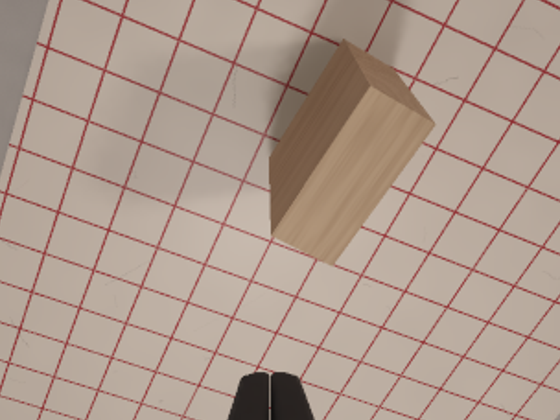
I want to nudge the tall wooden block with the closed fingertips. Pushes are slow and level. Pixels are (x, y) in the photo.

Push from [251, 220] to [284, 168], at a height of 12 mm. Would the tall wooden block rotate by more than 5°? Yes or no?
No
